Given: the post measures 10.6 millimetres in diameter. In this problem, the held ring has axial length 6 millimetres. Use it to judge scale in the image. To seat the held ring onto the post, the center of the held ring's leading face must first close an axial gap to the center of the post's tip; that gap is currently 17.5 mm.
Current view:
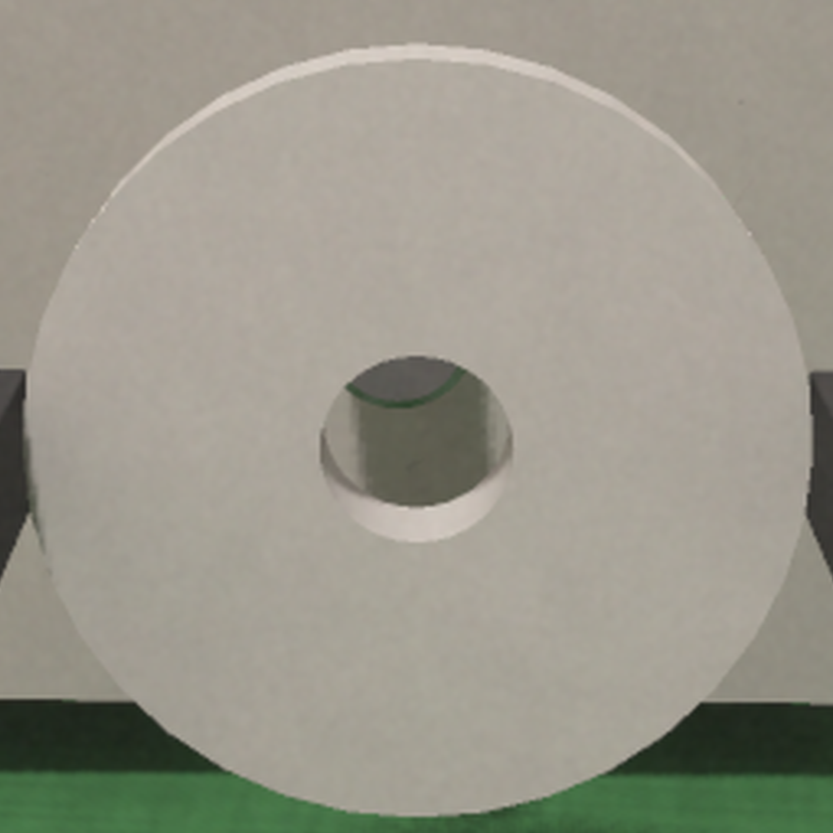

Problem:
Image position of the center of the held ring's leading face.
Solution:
(416, 418)
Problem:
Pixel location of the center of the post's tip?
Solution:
(397, 337)
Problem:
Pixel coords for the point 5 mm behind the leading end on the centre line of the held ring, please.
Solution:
(416, 444)
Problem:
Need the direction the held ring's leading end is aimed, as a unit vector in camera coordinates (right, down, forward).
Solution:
[0.02, -0.19, 0.98]
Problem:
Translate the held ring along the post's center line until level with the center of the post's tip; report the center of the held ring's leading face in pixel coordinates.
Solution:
(416, 334)
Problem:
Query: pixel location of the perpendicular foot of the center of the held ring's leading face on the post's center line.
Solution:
(395, 421)
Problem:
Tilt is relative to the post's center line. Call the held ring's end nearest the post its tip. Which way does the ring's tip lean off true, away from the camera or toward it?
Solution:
Away
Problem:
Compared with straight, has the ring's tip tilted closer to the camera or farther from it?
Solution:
Farther from the camera.
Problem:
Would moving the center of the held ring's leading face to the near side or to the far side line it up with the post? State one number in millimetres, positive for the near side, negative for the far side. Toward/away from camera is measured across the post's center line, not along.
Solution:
-0.2
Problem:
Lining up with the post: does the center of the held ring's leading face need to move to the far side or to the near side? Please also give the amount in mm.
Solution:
Far side, 0.2 mm
